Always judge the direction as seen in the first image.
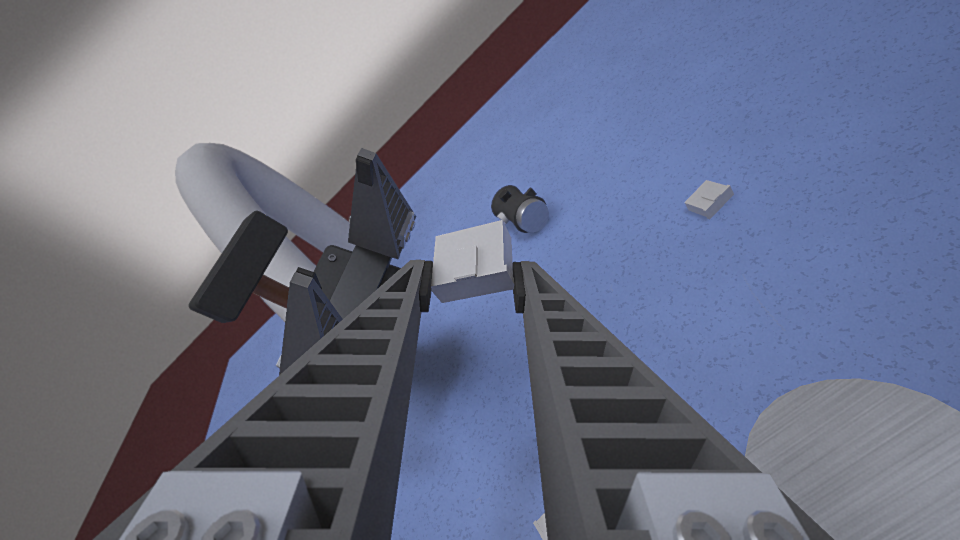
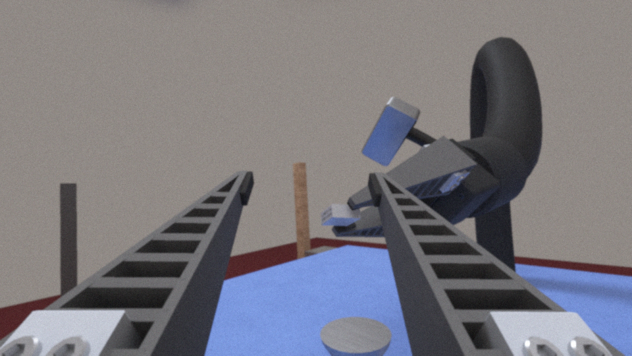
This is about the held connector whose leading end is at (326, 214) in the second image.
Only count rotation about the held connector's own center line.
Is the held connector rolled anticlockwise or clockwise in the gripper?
anticlockwise
